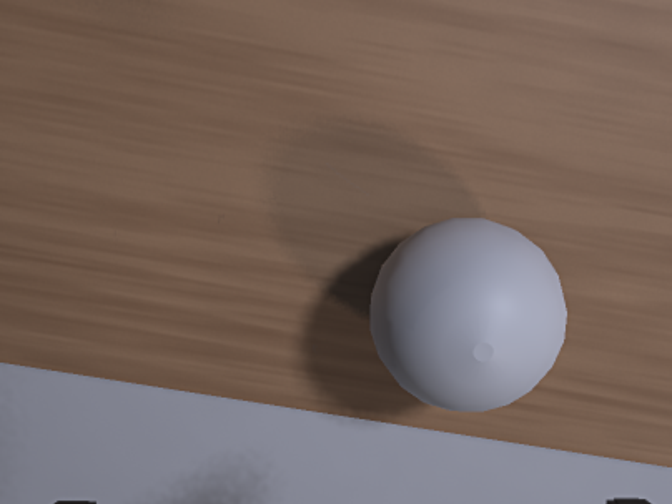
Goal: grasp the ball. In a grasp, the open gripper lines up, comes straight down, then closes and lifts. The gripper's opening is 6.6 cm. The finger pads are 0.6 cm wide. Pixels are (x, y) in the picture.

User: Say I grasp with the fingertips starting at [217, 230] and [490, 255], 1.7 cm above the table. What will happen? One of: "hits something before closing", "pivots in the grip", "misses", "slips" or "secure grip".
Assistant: hits something before closing
